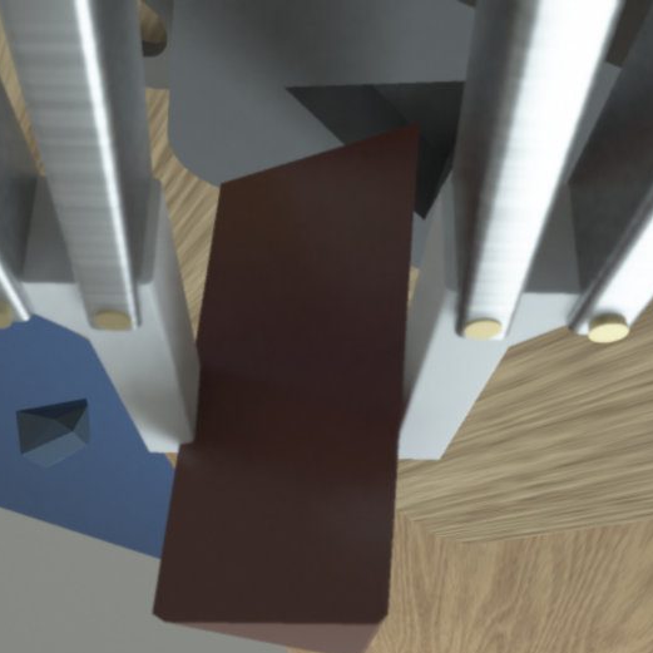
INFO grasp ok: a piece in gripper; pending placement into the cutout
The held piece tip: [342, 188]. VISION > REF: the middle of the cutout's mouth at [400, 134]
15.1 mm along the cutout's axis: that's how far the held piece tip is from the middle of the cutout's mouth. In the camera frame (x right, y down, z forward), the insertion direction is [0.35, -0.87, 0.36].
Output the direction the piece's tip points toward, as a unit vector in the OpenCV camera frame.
[0.11, -0.93, 0.35]

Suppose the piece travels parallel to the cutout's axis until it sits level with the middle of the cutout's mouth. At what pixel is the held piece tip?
[365, 132]

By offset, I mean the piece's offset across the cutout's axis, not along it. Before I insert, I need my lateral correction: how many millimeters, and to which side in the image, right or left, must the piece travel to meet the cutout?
6.6 mm, right

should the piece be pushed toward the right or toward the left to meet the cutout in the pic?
toward the right

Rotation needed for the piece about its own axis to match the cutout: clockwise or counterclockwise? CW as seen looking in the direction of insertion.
Clockwise

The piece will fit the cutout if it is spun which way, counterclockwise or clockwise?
clockwise

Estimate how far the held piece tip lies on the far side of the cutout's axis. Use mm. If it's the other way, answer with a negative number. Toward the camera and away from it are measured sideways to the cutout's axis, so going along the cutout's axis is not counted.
3.3

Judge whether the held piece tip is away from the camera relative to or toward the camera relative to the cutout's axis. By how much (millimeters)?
3.3 mm away

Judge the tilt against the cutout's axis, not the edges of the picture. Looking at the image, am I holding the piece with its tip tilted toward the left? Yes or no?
Yes

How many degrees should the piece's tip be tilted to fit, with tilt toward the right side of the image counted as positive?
14°
